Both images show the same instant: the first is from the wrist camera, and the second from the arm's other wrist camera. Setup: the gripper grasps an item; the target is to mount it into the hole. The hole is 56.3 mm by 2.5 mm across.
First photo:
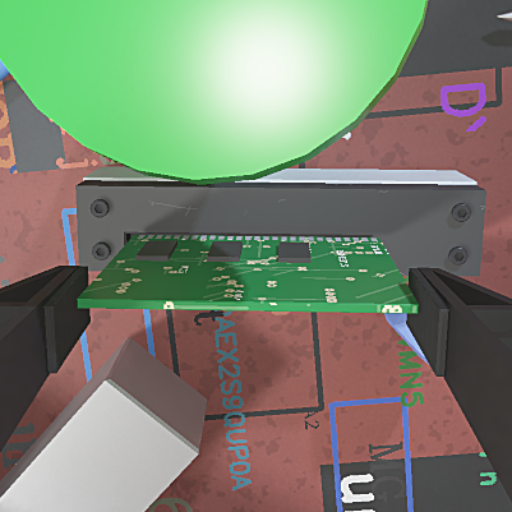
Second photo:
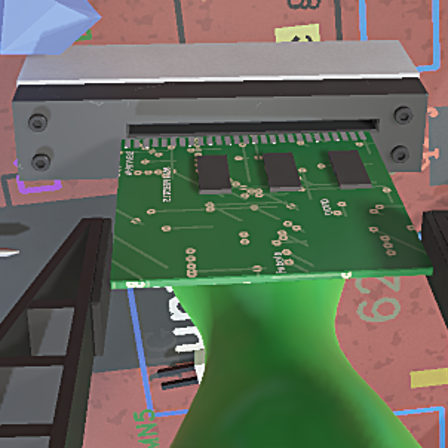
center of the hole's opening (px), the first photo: (248, 240)
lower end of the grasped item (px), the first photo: (256, 239)
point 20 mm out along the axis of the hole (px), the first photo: (245, 263)
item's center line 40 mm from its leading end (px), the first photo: (248, 291)
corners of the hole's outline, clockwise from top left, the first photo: (126, 234), (371, 237), (370, 247), (126, 244)
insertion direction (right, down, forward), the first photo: [0.02, -0.21, 0.98]
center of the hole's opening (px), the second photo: (253, 128)
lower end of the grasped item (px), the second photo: (246, 137)
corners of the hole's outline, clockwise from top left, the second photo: (128, 125), (377, 120), (376, 130), (128, 135)
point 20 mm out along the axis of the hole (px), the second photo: (261, 175)
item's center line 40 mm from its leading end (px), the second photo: (267, 247)
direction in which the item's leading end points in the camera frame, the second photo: [-0.06, -0.35, 0.94]
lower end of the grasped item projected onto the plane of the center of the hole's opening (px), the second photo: (245, 132)
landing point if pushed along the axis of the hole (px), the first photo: (256, 236)
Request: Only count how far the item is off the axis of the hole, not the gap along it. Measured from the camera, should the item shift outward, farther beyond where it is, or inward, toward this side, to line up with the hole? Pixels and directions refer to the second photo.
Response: Inward
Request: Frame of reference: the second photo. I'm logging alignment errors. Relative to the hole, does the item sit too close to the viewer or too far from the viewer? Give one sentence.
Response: It sits too far from the viewer.
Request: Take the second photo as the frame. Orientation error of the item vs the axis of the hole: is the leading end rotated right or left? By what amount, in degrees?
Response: left, 1°
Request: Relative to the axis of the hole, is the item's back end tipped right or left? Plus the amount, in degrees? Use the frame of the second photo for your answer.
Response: right, 1°
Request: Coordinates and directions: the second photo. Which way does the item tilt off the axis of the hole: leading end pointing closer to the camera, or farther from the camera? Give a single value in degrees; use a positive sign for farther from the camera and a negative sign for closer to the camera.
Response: 0
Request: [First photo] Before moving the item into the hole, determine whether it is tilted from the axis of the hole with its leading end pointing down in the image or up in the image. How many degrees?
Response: 0°
